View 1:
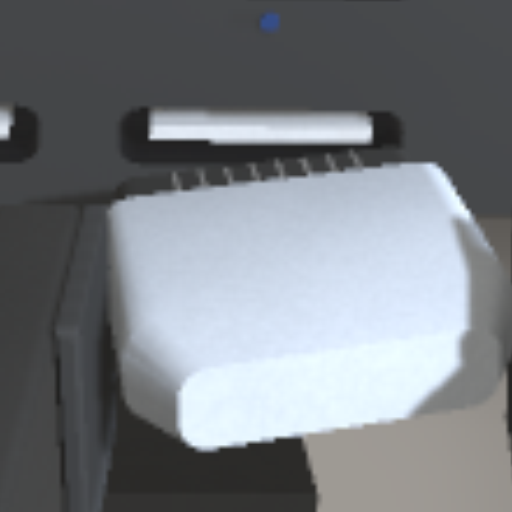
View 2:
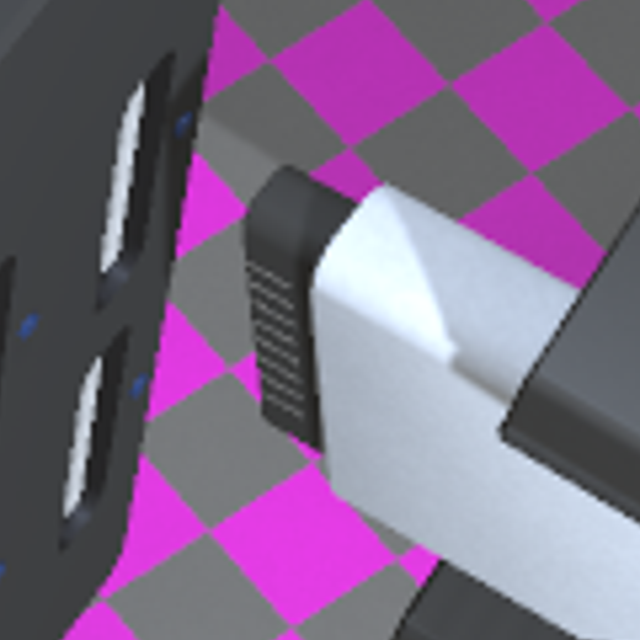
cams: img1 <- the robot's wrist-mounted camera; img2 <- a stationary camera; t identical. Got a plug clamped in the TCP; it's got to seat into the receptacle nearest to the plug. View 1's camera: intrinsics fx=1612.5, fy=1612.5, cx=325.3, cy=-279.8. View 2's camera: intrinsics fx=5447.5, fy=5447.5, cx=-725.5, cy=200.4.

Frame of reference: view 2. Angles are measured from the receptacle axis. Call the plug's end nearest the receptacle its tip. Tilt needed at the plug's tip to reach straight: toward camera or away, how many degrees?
Toward, 8°
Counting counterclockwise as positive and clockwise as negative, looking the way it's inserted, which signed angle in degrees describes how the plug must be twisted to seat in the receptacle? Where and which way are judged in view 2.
-4°
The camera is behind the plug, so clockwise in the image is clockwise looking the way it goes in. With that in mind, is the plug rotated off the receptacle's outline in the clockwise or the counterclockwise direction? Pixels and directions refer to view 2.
It's rotated off in the counterclockwise direction.
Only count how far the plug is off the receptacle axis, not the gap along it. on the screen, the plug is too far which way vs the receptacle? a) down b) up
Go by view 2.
a
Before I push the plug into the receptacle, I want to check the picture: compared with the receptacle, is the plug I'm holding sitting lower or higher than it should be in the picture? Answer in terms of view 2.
lower
